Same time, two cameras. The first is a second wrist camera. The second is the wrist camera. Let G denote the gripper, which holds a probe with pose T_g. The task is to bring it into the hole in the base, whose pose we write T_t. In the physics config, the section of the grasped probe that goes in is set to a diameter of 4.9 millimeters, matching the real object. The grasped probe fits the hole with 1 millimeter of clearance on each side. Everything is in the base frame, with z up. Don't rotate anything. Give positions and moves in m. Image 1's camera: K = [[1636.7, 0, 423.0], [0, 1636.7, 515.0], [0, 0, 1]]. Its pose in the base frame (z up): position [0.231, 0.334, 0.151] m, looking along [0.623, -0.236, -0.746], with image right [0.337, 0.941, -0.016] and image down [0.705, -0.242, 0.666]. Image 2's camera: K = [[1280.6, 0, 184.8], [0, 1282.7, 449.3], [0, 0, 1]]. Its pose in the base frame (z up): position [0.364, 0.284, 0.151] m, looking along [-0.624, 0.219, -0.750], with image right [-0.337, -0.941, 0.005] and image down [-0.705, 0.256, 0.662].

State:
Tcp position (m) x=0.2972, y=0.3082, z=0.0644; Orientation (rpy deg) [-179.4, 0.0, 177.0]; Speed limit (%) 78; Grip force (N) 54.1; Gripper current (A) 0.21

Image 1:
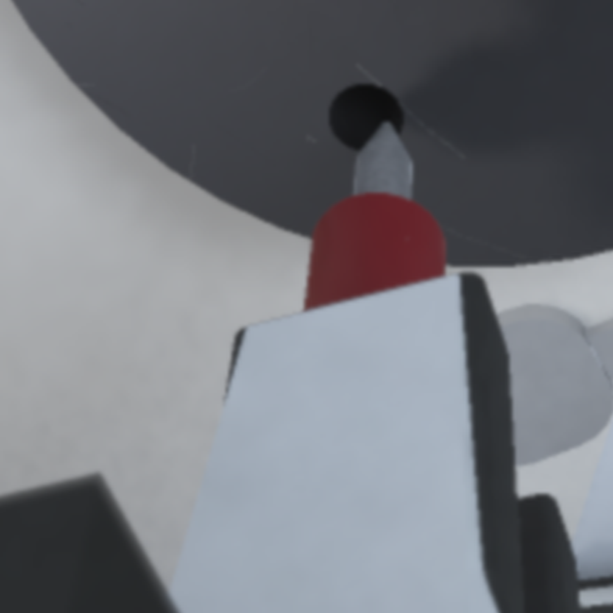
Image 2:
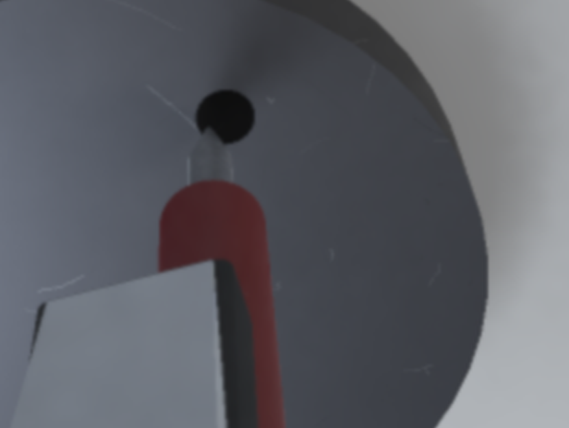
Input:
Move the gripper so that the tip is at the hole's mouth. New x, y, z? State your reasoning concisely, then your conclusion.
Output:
Now at x=0.2972, y=0.3082, z=0.0644
Move by x=-0.0002, y=-0.0020, z=-0.0023
x: 0.2972 - 0.0002 = 0.2970
y: 0.3082 - 0.0020 = 0.3062
z: 0.0644 - 0.0023 = 0.0621
So: x=0.2970, y=0.3062, z=0.0621
